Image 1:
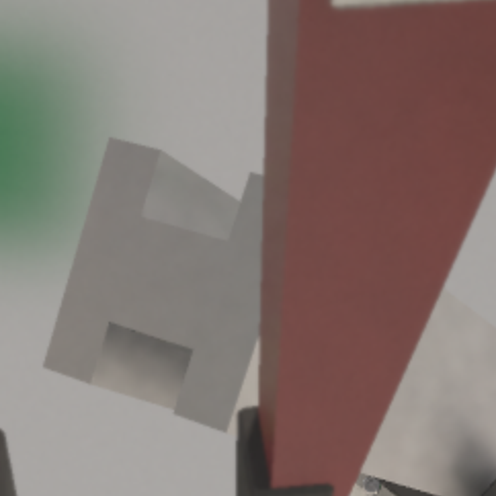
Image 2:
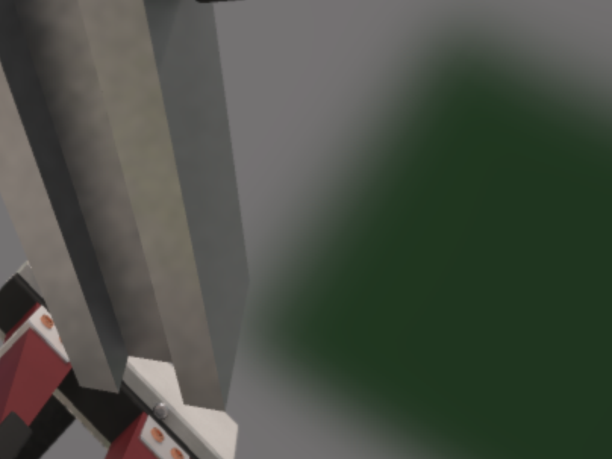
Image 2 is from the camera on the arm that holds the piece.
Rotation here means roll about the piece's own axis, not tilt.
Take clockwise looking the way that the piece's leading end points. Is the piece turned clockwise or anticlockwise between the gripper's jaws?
clockwise
